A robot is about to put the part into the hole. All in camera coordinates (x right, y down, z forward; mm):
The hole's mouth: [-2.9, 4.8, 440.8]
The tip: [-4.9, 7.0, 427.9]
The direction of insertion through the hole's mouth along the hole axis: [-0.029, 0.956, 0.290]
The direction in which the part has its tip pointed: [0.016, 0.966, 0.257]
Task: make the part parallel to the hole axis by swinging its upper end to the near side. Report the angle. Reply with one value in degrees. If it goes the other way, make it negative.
2
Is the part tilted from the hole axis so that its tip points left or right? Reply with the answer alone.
right
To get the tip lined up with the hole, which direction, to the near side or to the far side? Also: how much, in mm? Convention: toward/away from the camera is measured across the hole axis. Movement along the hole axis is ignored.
far side, 13.0 mm
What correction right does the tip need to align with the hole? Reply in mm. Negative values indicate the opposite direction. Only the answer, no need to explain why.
2.0
